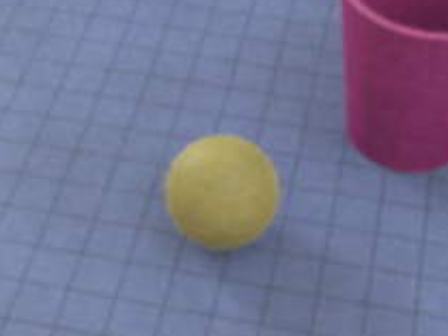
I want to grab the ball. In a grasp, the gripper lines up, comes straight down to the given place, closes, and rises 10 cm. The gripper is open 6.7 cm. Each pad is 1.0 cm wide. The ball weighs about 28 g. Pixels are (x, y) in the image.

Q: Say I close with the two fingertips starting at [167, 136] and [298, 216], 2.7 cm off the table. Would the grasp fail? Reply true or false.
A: false
